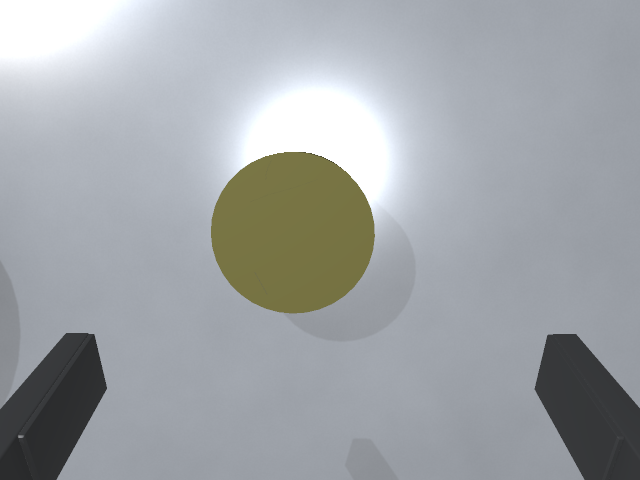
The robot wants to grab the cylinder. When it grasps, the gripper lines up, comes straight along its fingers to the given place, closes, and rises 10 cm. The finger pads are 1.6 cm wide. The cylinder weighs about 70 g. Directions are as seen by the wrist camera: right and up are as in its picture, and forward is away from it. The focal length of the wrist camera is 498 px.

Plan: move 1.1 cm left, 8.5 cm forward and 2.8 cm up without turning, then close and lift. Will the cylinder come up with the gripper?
Yes

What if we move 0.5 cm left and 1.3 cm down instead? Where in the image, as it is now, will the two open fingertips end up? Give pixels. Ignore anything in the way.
[79, 413] and [518, 414]

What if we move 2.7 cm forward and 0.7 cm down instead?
[140, 361] and [497, 362]

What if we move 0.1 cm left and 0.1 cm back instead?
[94, 362] and [537, 363]

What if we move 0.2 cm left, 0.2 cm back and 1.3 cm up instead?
[89, 306] and [534, 306]

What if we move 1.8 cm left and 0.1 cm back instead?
[24, 362] and [467, 363]

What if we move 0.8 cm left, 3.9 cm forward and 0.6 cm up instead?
[129, 313] and [460, 313]

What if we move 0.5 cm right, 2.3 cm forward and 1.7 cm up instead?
[152, 282] and [521, 283]
